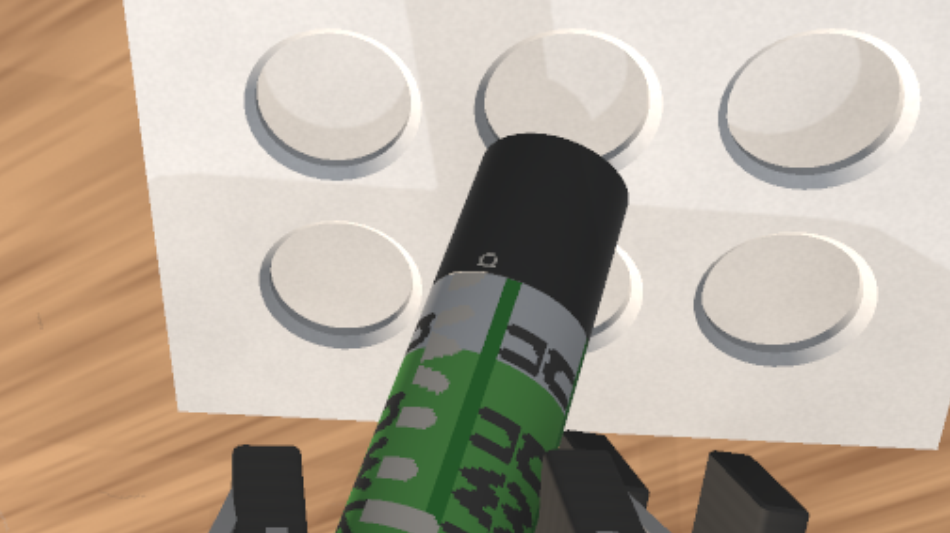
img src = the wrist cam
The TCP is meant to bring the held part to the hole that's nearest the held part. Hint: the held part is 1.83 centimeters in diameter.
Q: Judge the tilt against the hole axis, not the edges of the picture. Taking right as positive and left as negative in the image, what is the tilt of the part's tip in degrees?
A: 22°

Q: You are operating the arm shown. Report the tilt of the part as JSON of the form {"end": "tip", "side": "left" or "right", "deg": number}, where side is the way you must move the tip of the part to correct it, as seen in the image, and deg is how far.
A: {"end": "tip", "side": "left", "deg": 22}

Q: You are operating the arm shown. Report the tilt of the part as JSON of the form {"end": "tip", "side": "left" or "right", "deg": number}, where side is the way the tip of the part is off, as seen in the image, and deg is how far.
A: {"end": "tip", "side": "right", "deg": 22}

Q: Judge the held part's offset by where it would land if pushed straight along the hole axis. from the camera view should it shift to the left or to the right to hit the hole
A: to the right

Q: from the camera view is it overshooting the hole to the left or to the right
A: to the left

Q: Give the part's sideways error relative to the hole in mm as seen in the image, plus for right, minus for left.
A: -3.0 mm

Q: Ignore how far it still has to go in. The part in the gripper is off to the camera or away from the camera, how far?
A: Away from the camera, 5.8 mm.

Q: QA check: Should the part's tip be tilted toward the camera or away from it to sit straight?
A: The tip should be tilted 15° away from the camera.

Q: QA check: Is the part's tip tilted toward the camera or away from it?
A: The tip is tilted 15° toward the camera.
